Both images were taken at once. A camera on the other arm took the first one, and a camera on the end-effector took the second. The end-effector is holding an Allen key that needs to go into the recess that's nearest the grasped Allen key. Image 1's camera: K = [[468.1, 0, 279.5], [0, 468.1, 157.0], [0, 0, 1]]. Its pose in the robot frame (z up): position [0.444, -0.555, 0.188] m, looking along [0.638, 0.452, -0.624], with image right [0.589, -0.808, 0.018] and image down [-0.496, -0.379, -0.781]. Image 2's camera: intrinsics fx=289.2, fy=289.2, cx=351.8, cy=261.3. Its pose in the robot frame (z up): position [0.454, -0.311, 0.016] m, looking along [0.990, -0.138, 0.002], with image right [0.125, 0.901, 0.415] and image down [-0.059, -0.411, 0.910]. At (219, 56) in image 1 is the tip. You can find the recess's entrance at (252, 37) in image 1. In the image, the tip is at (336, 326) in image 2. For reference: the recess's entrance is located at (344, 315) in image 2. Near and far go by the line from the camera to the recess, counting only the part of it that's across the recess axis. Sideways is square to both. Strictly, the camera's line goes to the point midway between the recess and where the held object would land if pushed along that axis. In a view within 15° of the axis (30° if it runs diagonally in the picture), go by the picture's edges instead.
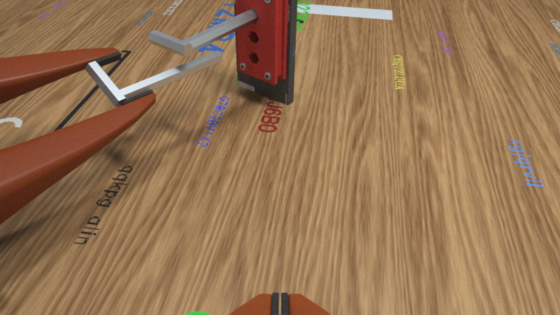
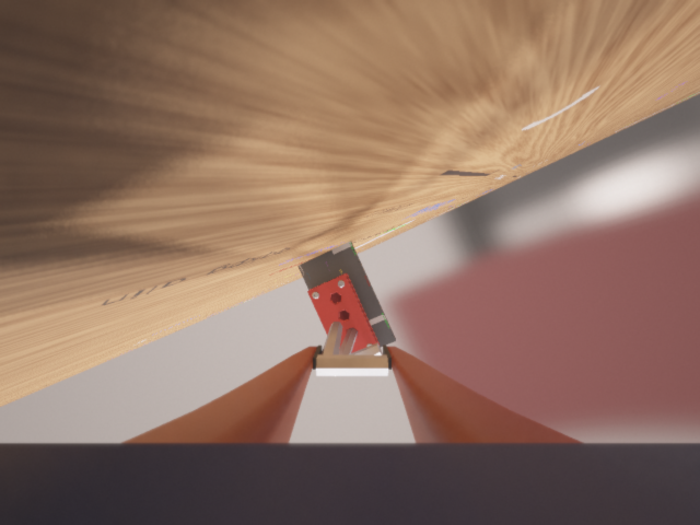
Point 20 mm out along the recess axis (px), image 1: (233, 47)
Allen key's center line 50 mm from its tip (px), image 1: (152, 83)
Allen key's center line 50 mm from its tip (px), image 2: (331, 349)
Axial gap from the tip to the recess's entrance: 33.4 mm
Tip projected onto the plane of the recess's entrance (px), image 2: (343, 315)
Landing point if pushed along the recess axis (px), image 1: (252, 38)
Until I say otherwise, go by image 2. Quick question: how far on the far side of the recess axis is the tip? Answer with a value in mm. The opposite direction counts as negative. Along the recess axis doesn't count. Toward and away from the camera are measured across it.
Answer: -0.5
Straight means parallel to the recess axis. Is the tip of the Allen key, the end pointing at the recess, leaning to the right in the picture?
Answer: No
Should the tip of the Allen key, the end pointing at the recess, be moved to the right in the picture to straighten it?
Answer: Yes
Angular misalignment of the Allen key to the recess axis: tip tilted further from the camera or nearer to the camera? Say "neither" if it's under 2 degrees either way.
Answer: Further
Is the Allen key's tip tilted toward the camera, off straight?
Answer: No.
